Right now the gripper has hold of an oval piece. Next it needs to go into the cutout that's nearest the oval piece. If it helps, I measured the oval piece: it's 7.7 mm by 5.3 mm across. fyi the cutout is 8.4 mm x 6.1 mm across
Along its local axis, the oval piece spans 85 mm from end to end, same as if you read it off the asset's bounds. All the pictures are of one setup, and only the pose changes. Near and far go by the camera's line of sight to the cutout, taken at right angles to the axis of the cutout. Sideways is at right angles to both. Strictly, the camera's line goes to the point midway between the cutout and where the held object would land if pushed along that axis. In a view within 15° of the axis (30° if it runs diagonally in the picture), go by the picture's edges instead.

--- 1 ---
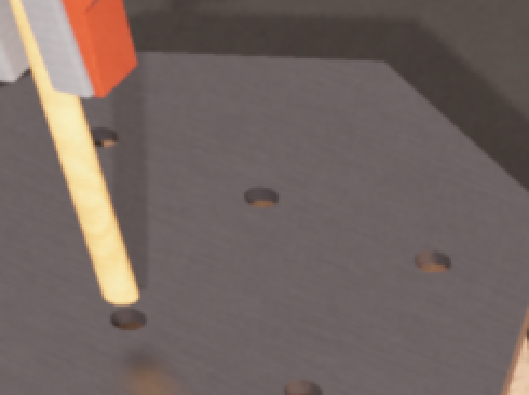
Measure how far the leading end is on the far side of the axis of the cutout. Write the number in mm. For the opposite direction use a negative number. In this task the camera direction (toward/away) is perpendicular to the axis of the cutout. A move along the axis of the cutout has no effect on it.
-3.0

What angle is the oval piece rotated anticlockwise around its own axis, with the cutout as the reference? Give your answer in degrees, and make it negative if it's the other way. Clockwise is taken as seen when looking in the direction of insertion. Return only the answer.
6

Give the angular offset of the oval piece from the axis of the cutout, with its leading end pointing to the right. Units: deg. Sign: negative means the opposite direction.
0

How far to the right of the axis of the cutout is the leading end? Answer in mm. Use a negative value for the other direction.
0.1

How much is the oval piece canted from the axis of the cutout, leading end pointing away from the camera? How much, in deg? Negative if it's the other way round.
0

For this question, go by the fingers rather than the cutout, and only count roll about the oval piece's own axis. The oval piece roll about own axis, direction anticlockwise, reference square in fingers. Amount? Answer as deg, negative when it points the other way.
0

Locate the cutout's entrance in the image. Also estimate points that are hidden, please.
[128, 319]

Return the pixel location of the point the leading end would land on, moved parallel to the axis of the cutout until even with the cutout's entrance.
[131, 328]

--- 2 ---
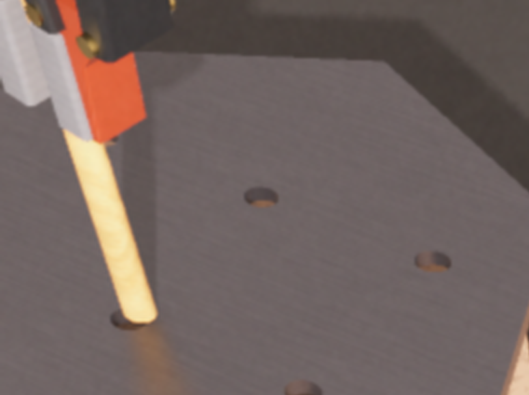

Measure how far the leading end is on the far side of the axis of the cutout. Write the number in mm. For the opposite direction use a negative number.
0.3

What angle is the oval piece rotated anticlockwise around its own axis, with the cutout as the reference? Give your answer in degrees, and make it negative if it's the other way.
-2

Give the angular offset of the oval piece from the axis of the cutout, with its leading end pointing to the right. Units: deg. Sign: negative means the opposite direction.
1

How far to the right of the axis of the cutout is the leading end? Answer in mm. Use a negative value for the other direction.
2.7

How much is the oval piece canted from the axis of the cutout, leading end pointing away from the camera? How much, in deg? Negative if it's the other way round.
3

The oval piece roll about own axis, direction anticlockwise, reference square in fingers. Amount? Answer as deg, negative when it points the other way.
9

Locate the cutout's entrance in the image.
[128, 319]

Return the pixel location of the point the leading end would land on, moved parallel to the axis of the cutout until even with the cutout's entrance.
[140, 314]

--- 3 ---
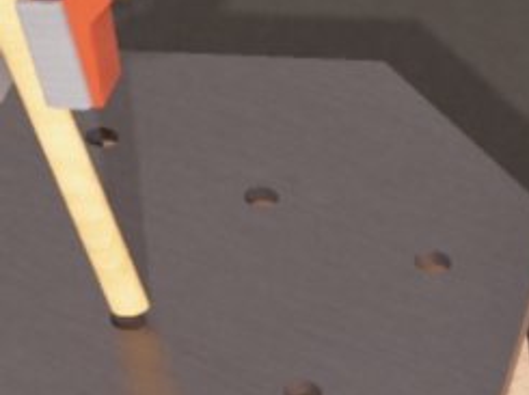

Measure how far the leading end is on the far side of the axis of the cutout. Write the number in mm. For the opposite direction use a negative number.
0.8

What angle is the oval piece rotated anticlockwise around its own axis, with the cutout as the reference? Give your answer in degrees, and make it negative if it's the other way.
23

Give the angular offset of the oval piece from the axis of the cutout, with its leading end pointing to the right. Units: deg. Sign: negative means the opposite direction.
4

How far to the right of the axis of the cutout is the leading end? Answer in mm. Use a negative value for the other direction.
1.2

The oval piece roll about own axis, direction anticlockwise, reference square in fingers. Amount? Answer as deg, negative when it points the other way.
0

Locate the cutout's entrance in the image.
[128, 319]

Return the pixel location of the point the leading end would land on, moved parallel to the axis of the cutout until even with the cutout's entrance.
[133, 315]

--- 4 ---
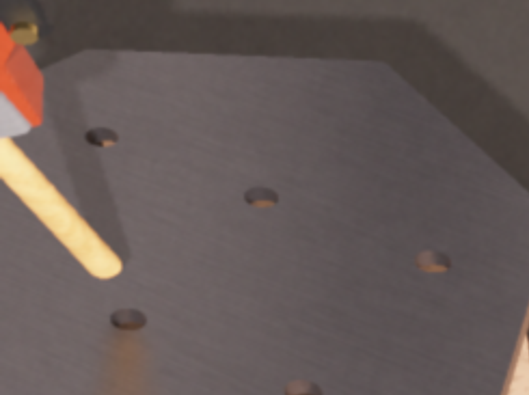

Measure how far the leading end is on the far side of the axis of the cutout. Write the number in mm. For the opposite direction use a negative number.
7.8

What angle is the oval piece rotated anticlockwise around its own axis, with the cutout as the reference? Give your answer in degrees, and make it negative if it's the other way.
8

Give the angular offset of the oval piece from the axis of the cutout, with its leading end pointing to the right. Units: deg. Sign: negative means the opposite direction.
16

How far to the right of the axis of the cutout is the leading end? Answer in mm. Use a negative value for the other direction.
-1.2

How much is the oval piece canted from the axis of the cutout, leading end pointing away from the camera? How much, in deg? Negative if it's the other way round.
14

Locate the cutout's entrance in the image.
[128, 319]

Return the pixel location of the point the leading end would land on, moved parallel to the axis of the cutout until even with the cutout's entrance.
[114, 297]

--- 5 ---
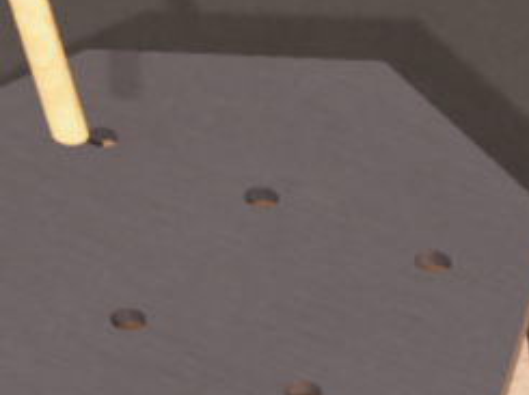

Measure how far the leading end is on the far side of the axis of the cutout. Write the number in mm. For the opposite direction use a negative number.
0.0

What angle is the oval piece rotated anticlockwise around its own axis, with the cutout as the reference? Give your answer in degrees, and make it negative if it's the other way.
0

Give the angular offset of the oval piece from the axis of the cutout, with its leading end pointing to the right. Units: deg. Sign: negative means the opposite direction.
0

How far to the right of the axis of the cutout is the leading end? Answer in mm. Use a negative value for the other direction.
0.0

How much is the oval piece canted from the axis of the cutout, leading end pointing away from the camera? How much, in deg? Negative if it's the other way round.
0

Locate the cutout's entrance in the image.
[128, 319]

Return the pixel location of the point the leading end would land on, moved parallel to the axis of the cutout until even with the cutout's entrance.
[128, 319]

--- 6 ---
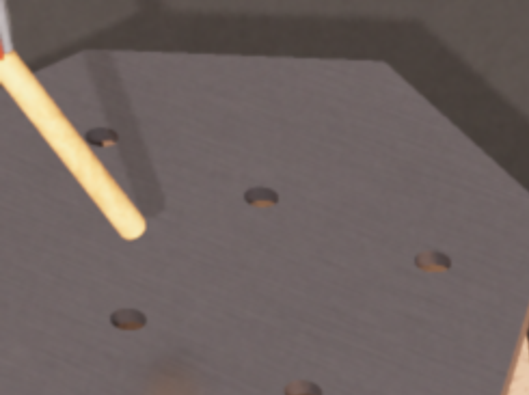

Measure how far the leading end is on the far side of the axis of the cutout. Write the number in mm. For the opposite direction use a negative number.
3.6

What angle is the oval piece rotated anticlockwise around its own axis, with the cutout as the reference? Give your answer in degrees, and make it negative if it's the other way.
-26

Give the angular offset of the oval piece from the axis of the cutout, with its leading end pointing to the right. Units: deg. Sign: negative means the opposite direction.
18

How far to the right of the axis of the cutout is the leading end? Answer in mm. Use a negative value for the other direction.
6.1

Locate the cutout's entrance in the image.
[128, 319]

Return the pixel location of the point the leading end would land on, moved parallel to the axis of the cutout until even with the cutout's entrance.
[154, 299]

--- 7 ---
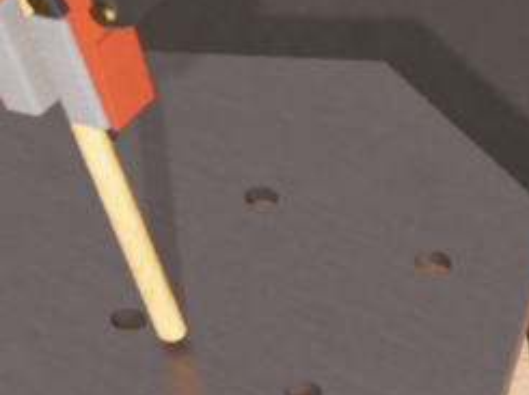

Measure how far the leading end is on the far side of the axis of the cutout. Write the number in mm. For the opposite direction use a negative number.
-9.1

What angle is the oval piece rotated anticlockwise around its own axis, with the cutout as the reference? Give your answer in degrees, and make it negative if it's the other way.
-26

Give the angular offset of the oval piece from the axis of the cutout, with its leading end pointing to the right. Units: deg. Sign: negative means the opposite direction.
5

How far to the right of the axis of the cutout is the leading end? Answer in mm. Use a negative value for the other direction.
7.6

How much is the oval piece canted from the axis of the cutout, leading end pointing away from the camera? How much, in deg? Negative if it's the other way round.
-5

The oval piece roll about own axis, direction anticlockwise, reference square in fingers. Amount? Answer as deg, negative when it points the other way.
-28

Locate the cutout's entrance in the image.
[128, 319]

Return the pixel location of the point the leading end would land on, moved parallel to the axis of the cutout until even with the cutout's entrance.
[173, 337]
